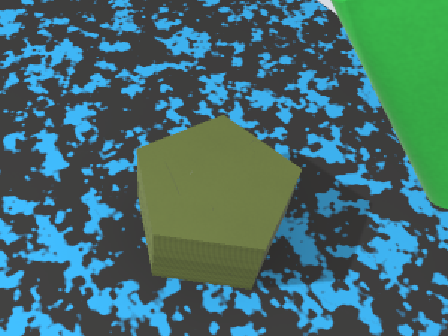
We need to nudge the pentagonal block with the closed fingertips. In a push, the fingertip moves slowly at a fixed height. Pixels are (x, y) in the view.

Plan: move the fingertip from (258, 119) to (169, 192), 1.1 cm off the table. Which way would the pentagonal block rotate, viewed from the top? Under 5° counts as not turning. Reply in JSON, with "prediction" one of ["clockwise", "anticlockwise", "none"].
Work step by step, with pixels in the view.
In the view, it goes mostly left.
The center of mass is at (211, 203).
The push's line passes above the center of mass.
Pushing left, above the center of mass, turns it counterclockwise.
Answer: {"prediction": "anticlockwise"}
